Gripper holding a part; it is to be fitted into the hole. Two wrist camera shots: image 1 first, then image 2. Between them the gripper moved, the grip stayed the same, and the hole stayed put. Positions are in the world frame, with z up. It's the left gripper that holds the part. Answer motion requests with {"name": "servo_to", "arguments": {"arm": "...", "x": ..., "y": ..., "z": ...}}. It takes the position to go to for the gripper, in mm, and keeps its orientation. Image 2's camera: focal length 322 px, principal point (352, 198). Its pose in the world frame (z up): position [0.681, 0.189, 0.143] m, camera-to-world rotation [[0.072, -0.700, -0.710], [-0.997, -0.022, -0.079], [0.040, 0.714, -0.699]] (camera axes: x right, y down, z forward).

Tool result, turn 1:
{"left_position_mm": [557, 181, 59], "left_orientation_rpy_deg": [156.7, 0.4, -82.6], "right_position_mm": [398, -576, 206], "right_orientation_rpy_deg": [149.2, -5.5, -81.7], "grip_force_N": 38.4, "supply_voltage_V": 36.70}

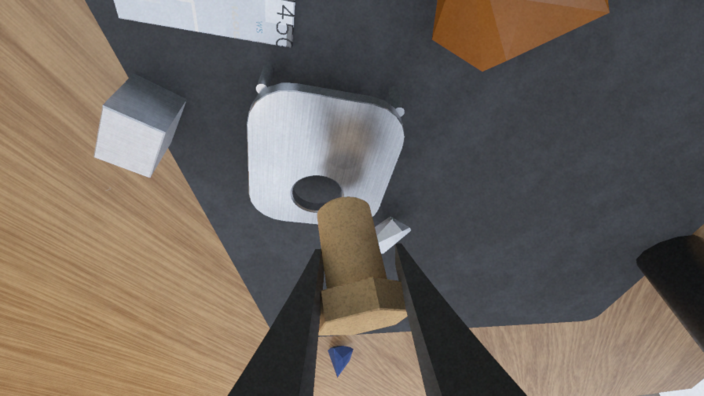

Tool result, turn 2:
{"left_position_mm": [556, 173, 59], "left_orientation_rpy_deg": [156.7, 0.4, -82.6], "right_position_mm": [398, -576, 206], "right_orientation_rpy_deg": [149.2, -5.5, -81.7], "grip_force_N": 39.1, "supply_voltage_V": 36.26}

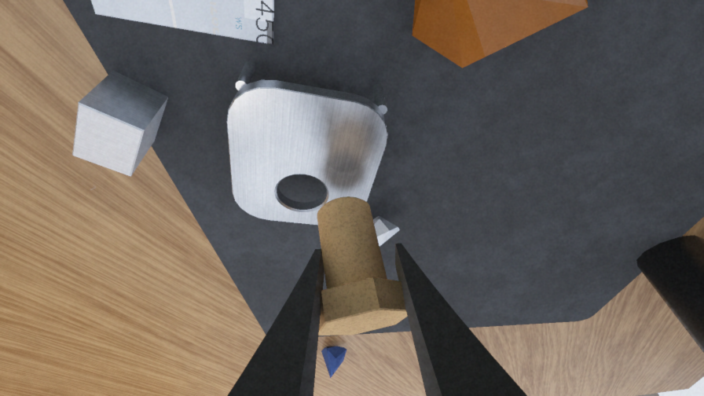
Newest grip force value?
39.1 N
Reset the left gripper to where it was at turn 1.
{"name": "servo_to", "arguments": {"arm": "left", "x": 557, "y": 181, "z": 59}}
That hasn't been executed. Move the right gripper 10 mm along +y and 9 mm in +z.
{"name": "servo_to", "arguments": {"arm": "right", "x": 398, "y": -566, "z": 215}}
